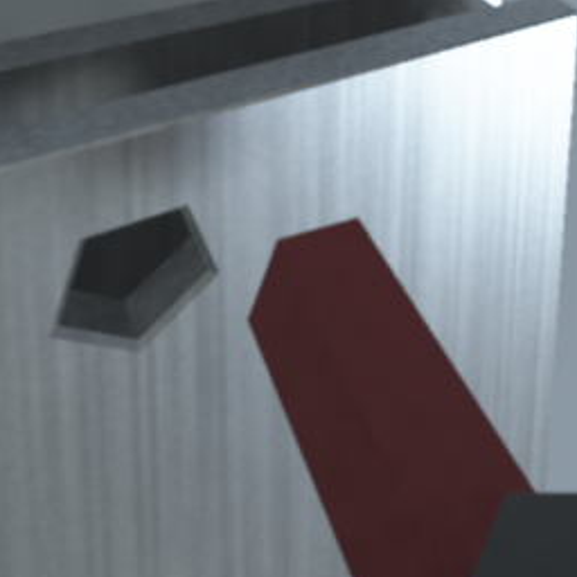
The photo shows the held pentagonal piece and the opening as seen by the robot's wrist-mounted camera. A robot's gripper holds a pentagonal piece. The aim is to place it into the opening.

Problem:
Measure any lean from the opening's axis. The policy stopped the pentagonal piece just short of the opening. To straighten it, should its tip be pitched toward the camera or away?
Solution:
Its tip should be pitched toward the camera.
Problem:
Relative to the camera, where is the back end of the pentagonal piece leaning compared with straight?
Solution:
Toward the camera
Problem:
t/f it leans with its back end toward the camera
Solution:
true
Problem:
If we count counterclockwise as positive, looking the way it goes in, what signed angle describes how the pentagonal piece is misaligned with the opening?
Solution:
-3°
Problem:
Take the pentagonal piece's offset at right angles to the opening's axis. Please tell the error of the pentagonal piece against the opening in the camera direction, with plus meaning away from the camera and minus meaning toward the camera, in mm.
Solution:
-1.3 mm
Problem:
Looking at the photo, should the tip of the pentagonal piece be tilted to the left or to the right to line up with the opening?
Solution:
To the left.
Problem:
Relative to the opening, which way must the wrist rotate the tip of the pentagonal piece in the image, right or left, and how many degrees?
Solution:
Left, 3 degrees
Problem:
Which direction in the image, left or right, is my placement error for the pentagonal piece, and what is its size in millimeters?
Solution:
Right, 12.5 mm
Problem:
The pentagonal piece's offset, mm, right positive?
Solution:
12.5 mm
